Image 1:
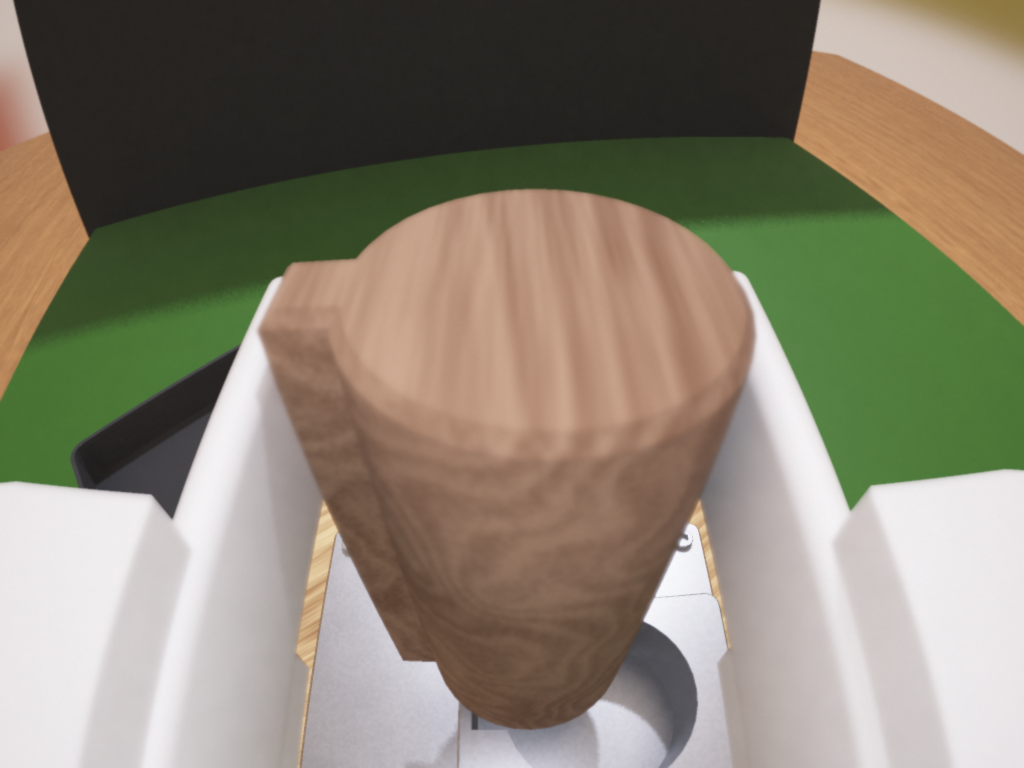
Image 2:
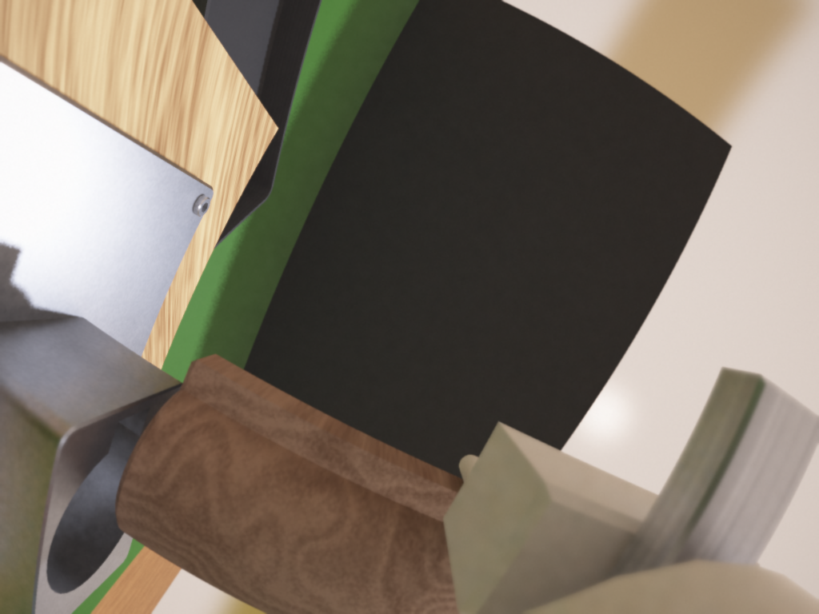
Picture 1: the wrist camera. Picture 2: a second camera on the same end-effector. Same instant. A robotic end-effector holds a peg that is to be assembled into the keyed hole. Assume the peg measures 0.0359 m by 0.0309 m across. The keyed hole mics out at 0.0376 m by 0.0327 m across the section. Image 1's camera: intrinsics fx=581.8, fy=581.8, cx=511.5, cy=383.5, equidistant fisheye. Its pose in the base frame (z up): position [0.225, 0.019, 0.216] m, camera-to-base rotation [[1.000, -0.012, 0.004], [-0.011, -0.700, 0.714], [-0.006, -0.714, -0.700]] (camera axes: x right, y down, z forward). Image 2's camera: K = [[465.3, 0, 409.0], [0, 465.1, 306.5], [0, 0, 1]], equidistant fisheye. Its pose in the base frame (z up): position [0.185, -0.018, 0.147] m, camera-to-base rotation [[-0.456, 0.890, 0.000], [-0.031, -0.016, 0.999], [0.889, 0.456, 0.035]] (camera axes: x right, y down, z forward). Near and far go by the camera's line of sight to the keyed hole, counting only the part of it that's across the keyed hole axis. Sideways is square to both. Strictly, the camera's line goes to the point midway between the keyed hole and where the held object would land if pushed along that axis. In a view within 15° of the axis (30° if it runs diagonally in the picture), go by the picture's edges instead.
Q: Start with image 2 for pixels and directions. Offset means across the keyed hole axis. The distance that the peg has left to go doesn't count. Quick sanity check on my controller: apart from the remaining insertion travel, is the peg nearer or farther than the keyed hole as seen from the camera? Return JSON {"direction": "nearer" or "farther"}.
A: {"direction": "farther"}
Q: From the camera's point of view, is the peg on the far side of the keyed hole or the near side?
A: The far side
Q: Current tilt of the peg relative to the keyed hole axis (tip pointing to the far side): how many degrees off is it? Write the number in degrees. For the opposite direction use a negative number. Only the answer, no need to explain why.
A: 0.0
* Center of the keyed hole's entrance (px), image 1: (601, 698)
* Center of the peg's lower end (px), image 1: (528, 642)
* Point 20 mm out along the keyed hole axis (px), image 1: (621, 661)
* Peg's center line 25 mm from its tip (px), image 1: (531, 576)
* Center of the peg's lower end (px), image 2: (161, 454)
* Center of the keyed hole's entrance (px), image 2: (103, 517)
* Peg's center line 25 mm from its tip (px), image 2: (286, 526)
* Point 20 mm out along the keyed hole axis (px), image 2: (203, 580)
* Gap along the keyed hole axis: 3.1 mm
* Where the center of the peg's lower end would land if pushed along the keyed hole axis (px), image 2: (147, 445)
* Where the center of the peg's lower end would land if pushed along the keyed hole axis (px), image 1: (528, 648)
